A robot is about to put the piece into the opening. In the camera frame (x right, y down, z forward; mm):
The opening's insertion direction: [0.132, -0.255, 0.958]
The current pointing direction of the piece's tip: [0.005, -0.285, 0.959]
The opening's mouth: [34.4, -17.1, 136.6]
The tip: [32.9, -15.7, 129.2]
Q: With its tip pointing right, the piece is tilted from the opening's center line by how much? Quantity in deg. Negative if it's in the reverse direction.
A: -7
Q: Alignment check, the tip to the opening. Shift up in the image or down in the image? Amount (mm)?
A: down, 1 mm
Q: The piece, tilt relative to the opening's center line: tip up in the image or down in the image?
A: up
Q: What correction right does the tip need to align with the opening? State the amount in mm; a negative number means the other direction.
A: 0
